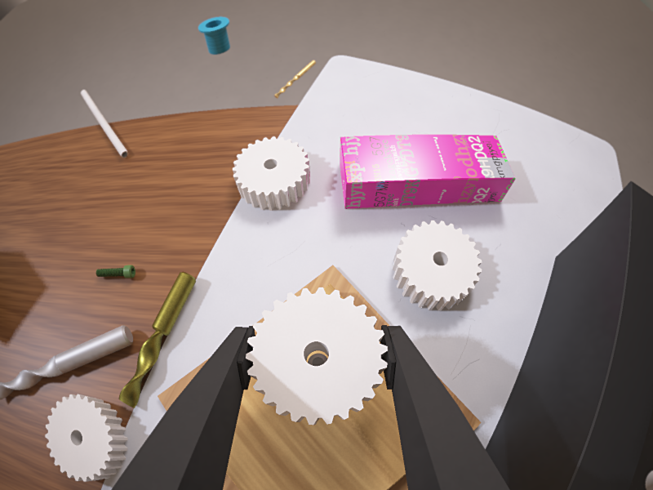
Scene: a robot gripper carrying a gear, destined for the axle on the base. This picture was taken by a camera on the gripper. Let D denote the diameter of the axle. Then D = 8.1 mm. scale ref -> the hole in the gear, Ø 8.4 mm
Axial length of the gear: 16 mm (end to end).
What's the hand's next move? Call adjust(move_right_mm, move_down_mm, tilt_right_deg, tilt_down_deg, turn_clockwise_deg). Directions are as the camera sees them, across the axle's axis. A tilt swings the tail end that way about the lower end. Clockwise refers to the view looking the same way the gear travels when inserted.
adjust(0.0, 0.1, 0, 0, 0)
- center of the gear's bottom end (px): (317, 361)
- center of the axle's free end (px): (318, 362)
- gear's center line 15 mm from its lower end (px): (316, 354)
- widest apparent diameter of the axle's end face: 12 px
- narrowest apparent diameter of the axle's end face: 11 px
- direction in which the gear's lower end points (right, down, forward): [0.01, 0.47, 0.88]
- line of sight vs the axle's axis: 10°

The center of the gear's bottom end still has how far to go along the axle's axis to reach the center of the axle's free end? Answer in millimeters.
Hard to tell when looking along the axis: probably 0 to 13 mm. A look from the side would help.
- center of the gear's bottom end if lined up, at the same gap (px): (317, 361)
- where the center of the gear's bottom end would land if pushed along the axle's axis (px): (318, 362)
